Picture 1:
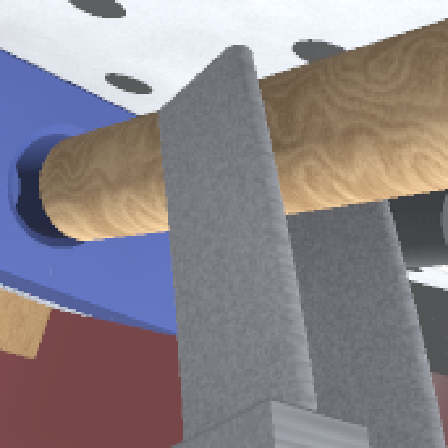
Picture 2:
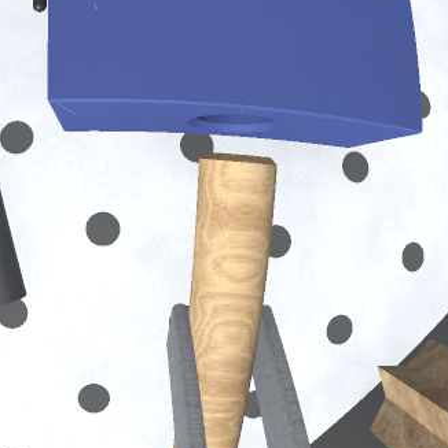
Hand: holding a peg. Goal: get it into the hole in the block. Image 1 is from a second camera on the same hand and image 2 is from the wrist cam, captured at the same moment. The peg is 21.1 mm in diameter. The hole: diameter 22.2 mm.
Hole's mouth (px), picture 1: (63, 186)
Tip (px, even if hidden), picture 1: (80, 189)
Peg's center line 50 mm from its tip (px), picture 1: (252, 151)
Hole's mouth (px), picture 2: (235, 124)
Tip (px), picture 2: (238, 154)
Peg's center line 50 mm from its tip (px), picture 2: (222, 330)
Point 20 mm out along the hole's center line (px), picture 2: (235, 197)
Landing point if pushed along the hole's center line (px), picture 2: (238, 123)
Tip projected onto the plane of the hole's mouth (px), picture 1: (59, 189)

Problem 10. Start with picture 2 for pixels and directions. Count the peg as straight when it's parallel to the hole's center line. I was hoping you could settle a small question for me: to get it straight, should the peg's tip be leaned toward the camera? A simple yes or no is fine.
No

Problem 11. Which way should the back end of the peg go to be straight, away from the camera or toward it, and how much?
Toward the camera, 7 degrees.

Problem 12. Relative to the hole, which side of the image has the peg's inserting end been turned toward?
Right

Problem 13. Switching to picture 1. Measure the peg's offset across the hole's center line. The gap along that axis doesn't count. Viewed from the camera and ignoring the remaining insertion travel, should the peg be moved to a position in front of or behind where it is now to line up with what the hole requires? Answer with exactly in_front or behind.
behind

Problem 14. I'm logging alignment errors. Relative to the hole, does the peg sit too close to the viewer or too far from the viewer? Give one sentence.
It sits too close to the viewer.

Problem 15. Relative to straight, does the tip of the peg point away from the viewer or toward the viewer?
toward

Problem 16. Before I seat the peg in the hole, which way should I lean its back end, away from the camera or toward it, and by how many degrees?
Toward the camera, by 4 degrees.

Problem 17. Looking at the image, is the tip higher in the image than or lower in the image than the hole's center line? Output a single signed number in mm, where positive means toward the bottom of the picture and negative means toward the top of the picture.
0.6

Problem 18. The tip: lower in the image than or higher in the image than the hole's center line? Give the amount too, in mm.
Lower, 0.6 mm
